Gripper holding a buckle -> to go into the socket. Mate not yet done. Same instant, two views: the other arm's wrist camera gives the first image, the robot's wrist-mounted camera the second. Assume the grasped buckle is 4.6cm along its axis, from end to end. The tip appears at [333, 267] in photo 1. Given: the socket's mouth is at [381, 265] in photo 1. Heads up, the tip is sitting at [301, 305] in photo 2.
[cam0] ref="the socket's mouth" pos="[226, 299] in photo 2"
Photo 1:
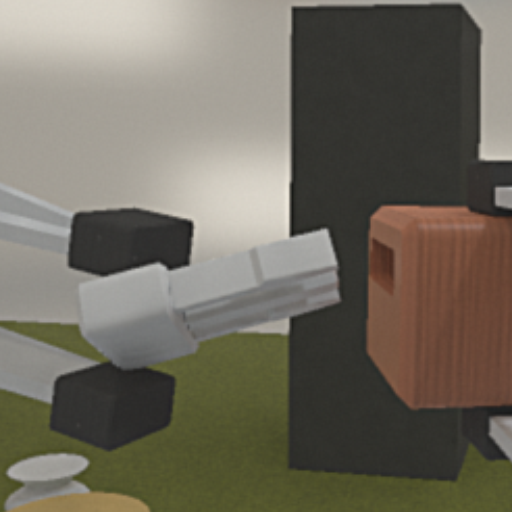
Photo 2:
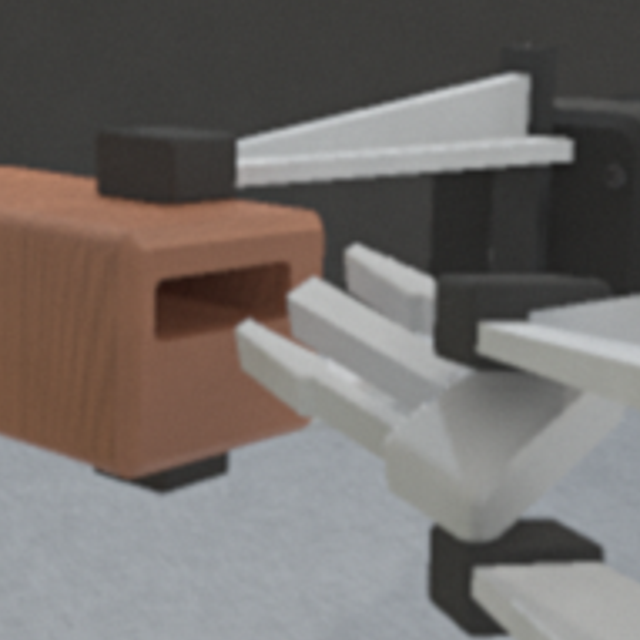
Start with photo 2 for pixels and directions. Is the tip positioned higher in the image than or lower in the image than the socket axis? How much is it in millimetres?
Higher, 1 mm
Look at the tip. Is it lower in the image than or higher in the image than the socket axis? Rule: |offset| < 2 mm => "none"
none
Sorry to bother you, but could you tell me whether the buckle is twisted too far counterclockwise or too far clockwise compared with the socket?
Counterclockwise
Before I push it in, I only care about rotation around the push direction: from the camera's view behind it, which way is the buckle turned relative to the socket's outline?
Counterclockwise
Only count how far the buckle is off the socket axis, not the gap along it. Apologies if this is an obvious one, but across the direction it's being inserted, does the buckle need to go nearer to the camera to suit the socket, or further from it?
nearer
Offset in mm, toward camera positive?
-4 mm
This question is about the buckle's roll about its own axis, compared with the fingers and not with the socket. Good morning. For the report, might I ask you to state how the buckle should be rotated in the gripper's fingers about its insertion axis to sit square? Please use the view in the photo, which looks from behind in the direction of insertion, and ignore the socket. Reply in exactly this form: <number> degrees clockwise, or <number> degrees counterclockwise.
32 degrees clockwise
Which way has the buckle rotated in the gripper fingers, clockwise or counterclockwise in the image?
Counterclockwise
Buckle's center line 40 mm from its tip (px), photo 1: [129, 323]
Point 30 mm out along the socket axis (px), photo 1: [232, 265]
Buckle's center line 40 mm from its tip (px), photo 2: [521, 436]
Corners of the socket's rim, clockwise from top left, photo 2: [154, 279], [292, 259], [290, 318], [153, 344]
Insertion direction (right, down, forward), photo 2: [-0.77, -0.12, 0.63]
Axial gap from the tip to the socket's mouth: 10 mm
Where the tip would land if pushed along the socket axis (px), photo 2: [248, 295]
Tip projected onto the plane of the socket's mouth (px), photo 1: [385, 267]
